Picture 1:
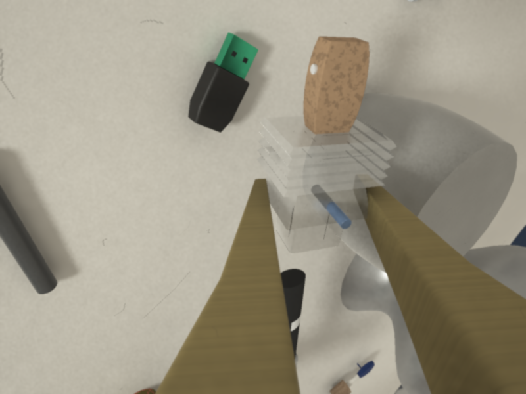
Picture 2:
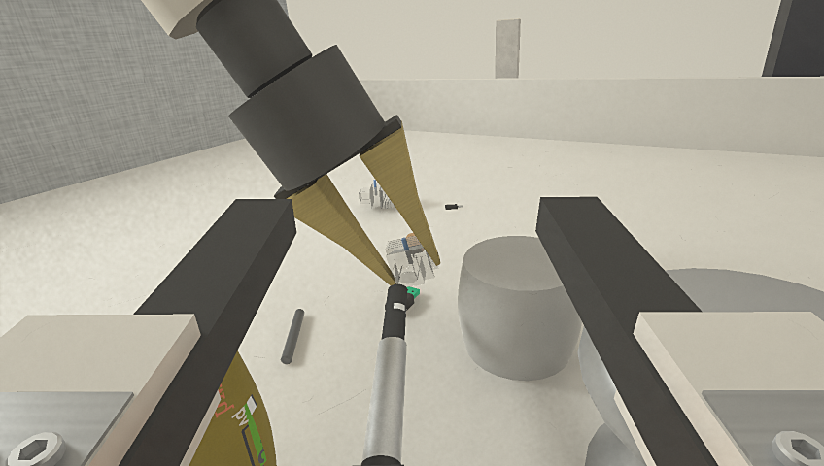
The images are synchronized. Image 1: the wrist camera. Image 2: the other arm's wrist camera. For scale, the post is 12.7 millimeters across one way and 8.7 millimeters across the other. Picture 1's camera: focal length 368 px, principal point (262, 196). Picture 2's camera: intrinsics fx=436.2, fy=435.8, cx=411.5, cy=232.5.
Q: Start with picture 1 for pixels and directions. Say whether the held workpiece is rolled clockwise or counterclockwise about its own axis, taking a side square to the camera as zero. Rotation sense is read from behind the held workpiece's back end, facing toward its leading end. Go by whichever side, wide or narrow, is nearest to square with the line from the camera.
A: counterclockwise
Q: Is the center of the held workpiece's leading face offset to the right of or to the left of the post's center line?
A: right
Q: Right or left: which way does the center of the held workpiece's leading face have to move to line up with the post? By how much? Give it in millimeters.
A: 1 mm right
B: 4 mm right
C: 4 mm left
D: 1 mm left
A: C
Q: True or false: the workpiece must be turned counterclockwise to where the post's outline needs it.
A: True
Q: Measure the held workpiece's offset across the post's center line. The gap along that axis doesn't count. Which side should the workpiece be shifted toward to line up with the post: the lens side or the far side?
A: the lens side
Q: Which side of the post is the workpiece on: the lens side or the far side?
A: the far side
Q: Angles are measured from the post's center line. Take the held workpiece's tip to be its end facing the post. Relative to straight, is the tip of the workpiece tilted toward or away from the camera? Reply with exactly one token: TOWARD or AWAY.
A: TOWARD
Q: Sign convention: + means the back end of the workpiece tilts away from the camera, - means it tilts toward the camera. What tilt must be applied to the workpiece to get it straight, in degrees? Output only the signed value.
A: -3
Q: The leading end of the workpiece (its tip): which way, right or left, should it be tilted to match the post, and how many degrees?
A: Right, 3°
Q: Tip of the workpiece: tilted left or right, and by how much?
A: Left by 3°
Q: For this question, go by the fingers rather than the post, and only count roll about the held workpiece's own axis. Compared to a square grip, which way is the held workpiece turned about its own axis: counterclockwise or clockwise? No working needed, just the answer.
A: counterclockwise
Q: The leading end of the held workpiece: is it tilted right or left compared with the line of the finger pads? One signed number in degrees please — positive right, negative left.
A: -6
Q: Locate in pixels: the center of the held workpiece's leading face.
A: (306, 237)
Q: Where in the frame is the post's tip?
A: (290, 278)
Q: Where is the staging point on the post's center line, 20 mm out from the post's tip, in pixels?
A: (294, 238)
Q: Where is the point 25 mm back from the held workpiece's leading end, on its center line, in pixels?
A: (317, 177)
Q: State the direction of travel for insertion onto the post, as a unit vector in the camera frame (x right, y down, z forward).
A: [-0.02, 0.82, 0.57]
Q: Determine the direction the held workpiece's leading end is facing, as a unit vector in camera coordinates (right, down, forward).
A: [-0.08, 0.84, 0.53]
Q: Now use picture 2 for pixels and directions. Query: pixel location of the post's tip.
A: (397, 289)
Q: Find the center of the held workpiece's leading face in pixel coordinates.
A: (408, 277)
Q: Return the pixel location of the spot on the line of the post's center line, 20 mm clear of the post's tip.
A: (399, 274)
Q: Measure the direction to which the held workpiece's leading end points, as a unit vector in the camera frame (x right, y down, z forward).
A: [-0.09, 0.42, -0.90]
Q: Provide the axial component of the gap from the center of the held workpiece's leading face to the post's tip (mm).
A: 17
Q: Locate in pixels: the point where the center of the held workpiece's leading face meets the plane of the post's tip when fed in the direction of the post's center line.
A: (407, 290)
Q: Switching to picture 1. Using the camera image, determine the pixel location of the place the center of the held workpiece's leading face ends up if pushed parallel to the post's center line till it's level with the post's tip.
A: (302, 270)
